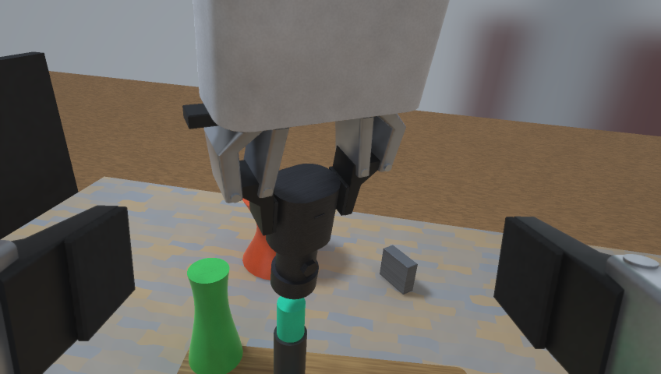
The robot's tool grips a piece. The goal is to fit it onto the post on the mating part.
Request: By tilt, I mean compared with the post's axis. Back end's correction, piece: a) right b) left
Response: b

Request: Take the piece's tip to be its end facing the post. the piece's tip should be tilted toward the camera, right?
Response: yes
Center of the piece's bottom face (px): [293, 280]
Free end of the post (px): [291, 302]
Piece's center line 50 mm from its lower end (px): [300, 224]
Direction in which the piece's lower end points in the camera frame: [-0.13, 0.79, 0.60]
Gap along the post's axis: 20.1 mm
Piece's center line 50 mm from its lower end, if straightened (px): [295, 214]
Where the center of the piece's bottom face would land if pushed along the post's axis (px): [292, 304]
